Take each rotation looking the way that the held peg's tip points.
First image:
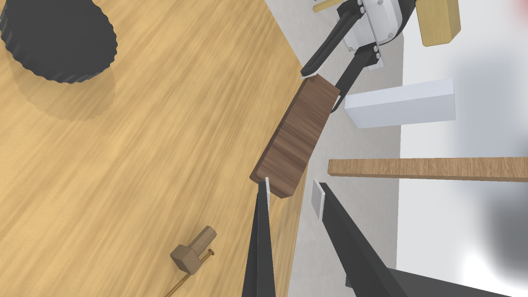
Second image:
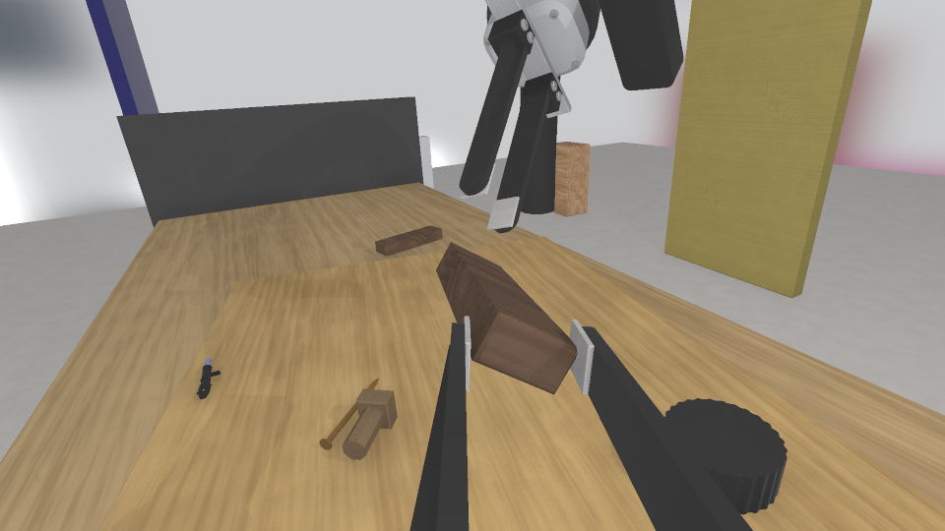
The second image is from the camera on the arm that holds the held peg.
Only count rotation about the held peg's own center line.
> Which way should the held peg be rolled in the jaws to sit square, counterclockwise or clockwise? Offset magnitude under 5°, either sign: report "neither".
counterclockwise

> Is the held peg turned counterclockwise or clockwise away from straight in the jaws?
clockwise
